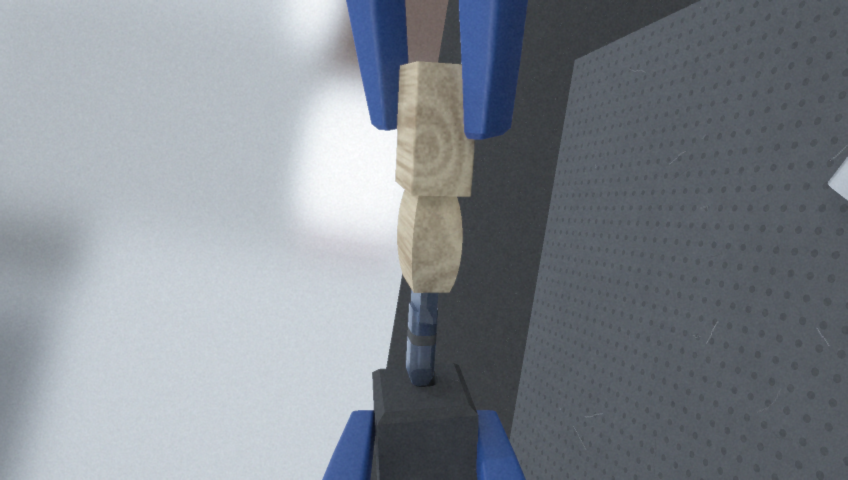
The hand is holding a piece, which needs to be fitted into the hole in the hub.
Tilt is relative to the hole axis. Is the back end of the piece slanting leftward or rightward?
It slants rightward.

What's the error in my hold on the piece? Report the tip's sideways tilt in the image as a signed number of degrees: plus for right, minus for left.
-4°

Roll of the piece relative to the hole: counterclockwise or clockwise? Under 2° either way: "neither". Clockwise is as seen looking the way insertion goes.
counterclockwise

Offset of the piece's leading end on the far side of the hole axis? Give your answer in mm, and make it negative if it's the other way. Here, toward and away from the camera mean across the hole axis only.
-2

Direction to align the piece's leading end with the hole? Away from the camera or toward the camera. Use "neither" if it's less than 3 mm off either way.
neither

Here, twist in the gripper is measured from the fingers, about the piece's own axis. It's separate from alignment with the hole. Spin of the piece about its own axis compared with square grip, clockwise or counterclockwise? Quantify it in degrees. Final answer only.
clockwise, 32°

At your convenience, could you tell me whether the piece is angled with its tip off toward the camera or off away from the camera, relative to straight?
Toward

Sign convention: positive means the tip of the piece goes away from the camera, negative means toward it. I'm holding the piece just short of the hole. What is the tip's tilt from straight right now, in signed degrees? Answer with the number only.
-4

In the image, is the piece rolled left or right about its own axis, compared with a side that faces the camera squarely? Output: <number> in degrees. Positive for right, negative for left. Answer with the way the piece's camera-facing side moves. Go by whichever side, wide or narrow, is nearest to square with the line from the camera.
13
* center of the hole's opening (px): [424, 377]
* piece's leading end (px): [419, 380]
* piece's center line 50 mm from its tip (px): [429, 212]
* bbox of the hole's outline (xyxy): [410, 368, 438, 386]
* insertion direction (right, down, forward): [0.02, 0.96, 0.30]
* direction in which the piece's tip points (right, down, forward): [-0.06, 0.97, 0.23]

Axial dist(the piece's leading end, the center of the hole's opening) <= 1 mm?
yes
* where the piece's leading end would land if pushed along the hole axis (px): [419, 381]
